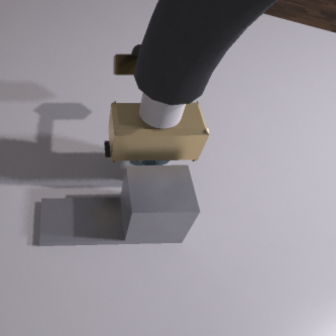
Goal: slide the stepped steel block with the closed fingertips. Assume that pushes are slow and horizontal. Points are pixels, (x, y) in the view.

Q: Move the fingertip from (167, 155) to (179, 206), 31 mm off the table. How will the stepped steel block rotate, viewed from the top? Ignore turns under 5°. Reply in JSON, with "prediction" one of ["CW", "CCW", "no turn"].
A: {"prediction": "CW"}

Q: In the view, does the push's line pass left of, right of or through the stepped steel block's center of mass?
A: Right of it

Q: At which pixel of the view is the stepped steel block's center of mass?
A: (142, 208)

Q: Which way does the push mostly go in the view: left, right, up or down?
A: down
